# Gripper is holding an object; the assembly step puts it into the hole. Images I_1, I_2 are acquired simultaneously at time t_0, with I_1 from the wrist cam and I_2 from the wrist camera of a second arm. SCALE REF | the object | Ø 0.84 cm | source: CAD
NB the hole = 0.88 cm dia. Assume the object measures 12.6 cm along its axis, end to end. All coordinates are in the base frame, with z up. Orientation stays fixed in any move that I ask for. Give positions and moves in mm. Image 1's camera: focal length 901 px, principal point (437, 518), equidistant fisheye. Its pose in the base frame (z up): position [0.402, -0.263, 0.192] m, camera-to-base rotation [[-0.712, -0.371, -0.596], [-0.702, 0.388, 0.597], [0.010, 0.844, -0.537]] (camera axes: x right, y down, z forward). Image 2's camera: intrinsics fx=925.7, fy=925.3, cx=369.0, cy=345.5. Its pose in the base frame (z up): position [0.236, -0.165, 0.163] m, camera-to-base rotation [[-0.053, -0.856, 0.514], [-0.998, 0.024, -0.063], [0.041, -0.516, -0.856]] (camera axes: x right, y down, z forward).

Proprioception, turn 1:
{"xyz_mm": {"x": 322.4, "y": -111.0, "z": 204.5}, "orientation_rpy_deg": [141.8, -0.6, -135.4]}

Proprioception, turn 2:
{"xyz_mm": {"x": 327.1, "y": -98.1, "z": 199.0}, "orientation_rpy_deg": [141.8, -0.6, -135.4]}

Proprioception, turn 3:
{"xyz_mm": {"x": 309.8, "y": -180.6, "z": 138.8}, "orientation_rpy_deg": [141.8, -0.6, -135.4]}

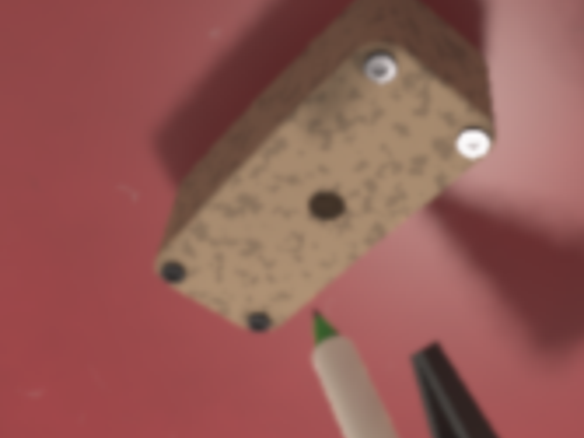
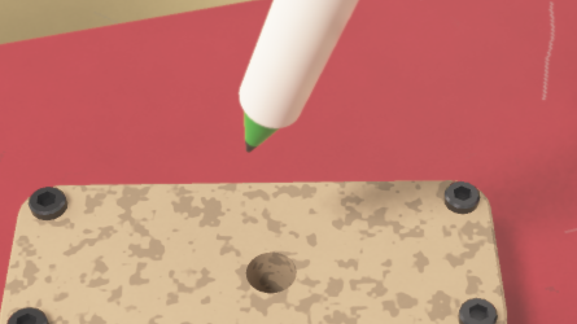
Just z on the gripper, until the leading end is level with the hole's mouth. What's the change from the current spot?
{"x": 0.0, "y": 0.0, "z": -31.9}

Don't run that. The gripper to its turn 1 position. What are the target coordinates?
{"x": 322.4, "y": -111.0, "z": 204.5}
